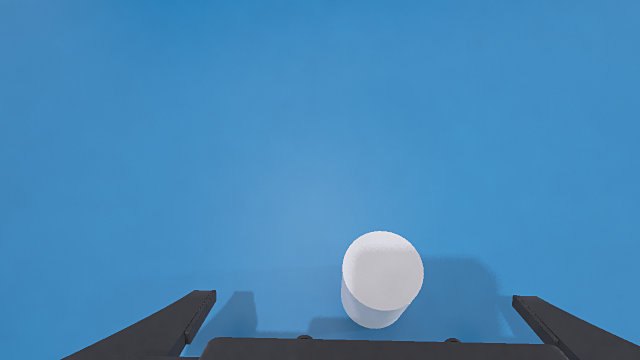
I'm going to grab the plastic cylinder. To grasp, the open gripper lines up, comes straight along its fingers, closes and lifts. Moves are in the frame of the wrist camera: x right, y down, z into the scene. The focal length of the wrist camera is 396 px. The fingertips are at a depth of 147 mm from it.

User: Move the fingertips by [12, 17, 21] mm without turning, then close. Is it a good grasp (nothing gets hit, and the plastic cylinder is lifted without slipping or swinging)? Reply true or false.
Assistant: false

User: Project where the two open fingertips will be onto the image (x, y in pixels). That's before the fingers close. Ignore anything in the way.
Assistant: [258, 320] and [517, 325]

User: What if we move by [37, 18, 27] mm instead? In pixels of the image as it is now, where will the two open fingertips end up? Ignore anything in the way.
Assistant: [316, 318] and [566, 323]

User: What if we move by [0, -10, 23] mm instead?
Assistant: [230, 255] and [485, 259]

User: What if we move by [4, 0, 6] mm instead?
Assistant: [231, 290] and [516, 295]
